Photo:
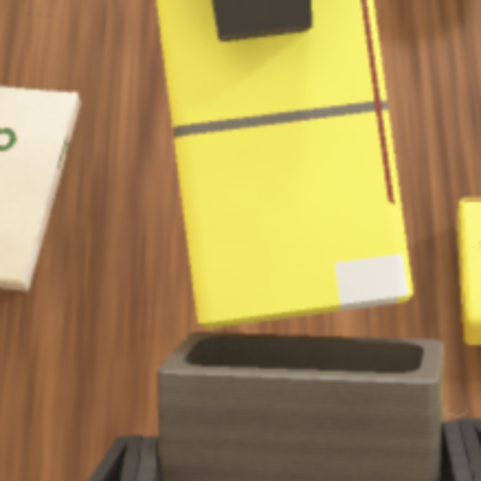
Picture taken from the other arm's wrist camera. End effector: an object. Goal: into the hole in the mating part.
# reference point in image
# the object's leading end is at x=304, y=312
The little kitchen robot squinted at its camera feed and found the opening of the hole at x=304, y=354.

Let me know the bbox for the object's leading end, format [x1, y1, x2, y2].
[205, 297, 408, 328]
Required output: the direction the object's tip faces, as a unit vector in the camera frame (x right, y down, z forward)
[0.13, 0.99, -0.05]
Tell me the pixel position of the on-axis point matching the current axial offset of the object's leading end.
x=304, y=324
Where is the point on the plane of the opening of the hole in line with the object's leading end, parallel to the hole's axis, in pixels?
x=304, y=341
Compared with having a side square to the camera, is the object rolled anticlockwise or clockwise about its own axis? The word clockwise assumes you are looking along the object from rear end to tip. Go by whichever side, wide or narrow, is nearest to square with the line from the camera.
anticlockwise
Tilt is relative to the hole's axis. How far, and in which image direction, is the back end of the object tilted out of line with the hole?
7° to the left
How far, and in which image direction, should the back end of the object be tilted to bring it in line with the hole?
7° to the right
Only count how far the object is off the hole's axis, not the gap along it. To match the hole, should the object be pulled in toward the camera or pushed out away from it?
Pulled in
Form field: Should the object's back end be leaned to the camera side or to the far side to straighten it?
The back end should be leaned 11° to the camera side.
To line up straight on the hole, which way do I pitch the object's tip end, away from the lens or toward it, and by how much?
Away from the lens, 11°
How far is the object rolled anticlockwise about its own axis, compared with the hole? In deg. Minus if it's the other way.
13
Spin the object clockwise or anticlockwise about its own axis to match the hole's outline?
clockwise
